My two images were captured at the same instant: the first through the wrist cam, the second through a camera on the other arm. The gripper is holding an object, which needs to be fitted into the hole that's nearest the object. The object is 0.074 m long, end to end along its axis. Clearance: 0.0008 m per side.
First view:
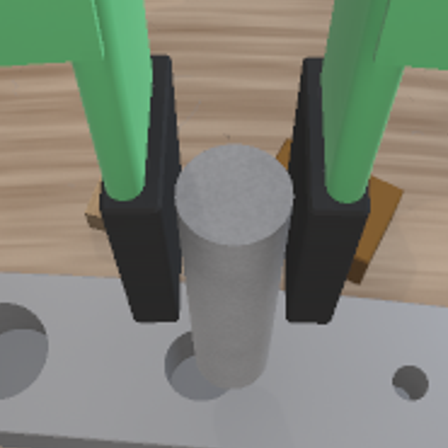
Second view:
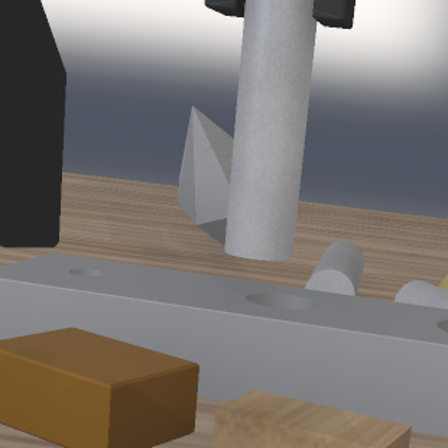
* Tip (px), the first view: [231, 354]
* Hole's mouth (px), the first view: [201, 364]
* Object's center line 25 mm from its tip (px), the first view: [232, 315]
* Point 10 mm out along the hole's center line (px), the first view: [200, 351]
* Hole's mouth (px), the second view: [282, 301]
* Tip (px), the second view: [258, 254]
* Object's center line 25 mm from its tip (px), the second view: [268, 150]
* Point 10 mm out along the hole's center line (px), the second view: [286, 261]
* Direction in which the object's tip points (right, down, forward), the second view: [-0.11, 0.95, 0.31]
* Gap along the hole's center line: 10.8 mm
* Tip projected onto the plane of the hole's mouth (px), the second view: [254, 296]
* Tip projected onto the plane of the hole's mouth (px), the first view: [231, 367]
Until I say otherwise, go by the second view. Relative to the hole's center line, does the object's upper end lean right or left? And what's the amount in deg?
0 degrees
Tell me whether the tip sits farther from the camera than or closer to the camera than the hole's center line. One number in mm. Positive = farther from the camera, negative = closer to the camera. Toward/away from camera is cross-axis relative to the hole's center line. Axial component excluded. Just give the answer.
1.7
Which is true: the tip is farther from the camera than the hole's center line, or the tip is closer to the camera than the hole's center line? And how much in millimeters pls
1.7 mm farther
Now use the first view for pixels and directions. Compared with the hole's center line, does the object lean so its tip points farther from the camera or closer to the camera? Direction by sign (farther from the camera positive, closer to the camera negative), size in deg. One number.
0
